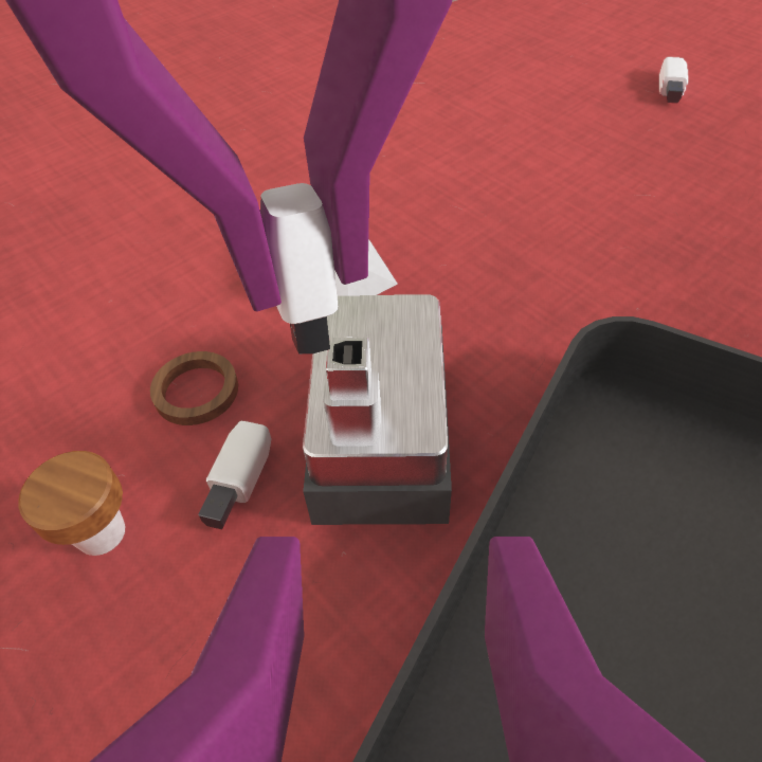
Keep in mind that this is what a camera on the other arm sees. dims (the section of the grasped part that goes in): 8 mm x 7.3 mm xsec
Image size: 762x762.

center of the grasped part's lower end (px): [310, 343]
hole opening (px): [347, 352]
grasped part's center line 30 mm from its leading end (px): [295, 232]
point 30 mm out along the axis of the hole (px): [337, 265]
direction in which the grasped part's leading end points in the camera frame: [0.02, 0.72, 0.69]
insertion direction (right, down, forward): [0.03, 0.64, 0.77]
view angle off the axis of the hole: 42°
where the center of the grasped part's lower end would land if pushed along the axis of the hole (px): [317, 385]
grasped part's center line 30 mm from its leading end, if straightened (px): [292, 242]
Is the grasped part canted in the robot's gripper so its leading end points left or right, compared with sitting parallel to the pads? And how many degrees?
left, 4°
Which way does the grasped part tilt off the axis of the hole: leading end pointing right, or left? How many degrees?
left, 2°
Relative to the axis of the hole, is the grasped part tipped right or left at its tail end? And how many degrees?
right, 2°
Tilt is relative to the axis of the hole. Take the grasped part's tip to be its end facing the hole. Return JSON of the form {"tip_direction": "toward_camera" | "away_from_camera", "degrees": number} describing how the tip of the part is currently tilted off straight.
{"tip_direction": "toward_camera", "degrees": 6}
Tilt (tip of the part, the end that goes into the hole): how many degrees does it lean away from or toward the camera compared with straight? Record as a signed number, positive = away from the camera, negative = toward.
-6°
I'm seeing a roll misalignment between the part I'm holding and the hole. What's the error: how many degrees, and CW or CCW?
22° CCW
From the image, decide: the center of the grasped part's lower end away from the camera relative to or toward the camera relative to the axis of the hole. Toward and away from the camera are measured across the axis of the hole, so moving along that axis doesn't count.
toward
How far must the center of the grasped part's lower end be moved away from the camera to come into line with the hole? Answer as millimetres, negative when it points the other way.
9.7
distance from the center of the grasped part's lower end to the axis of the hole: 13.1 mm
